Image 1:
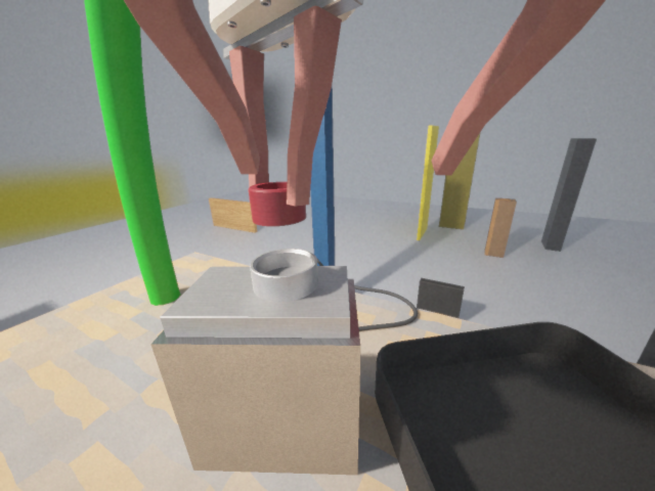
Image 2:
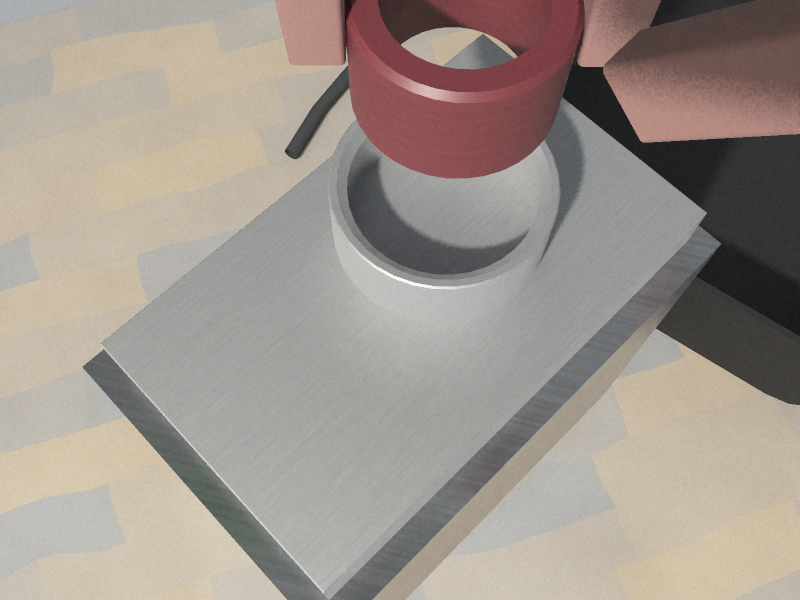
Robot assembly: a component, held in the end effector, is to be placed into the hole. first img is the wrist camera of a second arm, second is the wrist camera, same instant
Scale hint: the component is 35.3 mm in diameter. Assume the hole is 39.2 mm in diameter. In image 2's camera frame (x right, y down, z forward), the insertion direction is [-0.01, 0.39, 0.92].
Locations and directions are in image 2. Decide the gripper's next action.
It's lined up and straight, so push it straight in.
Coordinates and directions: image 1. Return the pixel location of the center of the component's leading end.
[279, 218]
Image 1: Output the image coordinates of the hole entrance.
[284, 261]
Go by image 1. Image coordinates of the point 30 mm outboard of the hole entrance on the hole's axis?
[280, 220]
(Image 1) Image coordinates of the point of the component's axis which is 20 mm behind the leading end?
[276, 187]
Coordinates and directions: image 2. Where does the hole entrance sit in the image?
[444, 181]
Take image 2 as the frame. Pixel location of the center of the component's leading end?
[454, 87]
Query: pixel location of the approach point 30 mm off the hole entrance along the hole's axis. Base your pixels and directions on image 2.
[454, 91]
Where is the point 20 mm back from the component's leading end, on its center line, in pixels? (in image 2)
[464, 5]
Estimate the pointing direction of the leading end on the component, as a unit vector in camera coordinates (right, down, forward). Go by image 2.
[-0.01, 0.39, 0.92]
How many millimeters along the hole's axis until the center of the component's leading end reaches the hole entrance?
31.2 mm
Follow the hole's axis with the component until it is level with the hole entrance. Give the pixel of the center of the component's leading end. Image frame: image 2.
[444, 182]
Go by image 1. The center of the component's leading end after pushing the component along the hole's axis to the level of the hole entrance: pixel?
[283, 261]
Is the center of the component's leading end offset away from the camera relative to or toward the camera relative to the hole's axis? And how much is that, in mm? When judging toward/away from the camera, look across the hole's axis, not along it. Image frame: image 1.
Toward, 0.1 mm
